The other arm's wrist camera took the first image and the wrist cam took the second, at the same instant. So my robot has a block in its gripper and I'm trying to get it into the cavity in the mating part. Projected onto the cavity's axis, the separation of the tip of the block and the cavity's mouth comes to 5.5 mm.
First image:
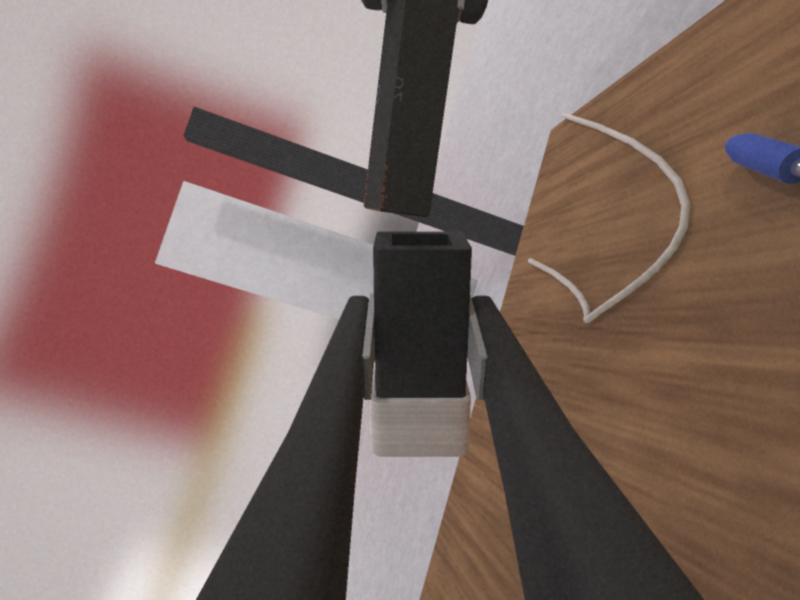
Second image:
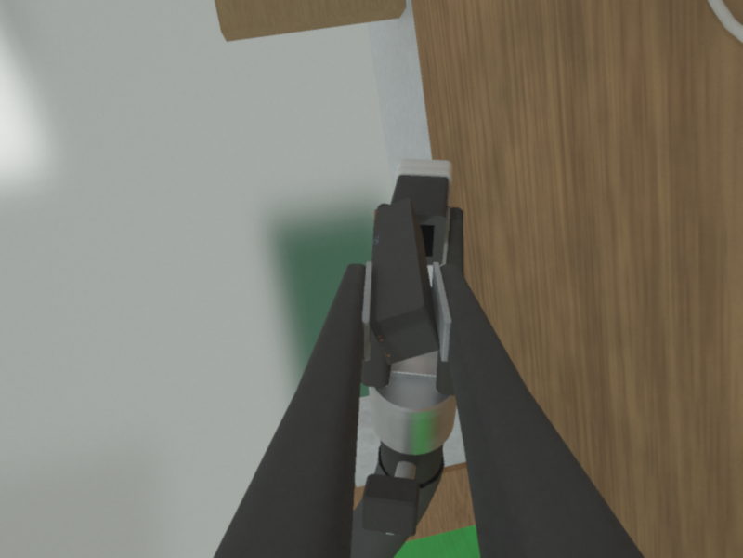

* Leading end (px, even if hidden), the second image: (398,219)

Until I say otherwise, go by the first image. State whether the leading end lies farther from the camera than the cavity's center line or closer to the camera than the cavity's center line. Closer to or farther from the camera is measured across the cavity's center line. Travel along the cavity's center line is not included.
Farther

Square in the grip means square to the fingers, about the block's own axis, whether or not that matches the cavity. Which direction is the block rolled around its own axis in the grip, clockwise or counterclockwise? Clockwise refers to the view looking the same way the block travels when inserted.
Counterclockwise
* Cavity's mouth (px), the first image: (420,239)
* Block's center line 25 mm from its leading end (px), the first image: (406,126)
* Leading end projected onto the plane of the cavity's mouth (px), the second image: (399,213)
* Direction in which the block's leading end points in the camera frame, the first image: [-0.13, 0.97, 0.19]

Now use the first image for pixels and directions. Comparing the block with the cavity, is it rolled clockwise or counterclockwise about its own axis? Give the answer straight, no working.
Counterclockwise

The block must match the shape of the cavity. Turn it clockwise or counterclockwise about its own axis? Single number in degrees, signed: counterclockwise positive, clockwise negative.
-21

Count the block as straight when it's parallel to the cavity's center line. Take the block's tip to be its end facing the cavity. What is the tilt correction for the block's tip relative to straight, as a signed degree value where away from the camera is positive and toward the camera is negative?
+7°

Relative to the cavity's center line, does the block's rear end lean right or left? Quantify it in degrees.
7 deg right
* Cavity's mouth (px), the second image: (415,240)
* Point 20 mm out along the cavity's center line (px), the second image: (411,264)
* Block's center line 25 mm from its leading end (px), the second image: (399,243)
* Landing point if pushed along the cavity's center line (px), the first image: (395,231)
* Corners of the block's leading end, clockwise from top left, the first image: (365,208), (408,213), (426,217), (381,211)
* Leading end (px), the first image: (395,212)
